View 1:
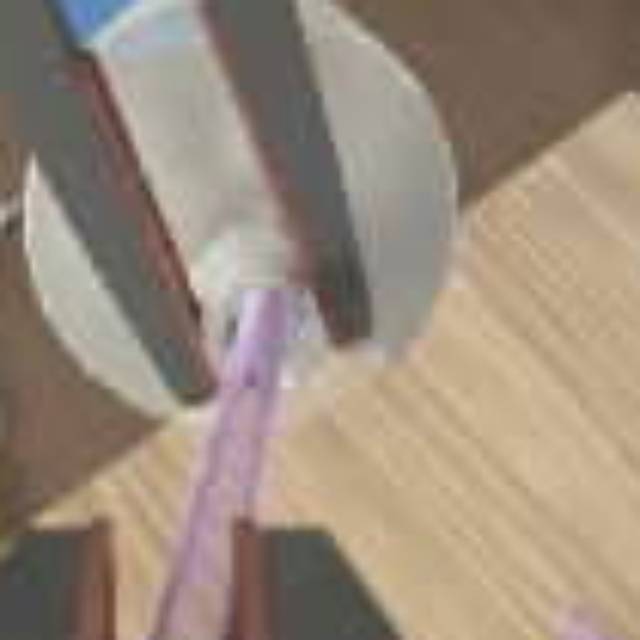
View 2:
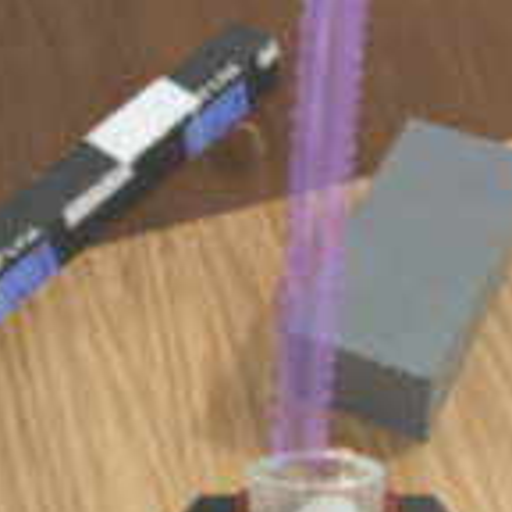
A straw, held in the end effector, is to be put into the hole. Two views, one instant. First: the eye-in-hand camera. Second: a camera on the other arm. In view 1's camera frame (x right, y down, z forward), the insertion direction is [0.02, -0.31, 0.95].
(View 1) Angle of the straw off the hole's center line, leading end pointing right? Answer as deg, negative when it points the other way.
6
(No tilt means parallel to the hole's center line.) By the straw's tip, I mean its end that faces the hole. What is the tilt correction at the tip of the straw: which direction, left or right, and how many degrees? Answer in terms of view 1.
Left, 6°
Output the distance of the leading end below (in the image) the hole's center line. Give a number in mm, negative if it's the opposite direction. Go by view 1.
-3.6
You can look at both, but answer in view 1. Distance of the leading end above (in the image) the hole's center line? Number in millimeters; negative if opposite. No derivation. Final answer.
3.6
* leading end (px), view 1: (269, 307)
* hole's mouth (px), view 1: (263, 337)
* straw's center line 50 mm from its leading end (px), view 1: (238, 444)
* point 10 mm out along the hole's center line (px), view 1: (268, 360)
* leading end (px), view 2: (295, 458)
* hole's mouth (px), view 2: (316, 467)
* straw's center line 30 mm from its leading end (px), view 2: (325, 110)
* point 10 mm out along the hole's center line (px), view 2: (315, 361)
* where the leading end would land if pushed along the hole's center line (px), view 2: (295, 475)
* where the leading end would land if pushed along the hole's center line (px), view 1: (268, 303)
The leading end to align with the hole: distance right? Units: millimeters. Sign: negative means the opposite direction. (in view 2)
1.9
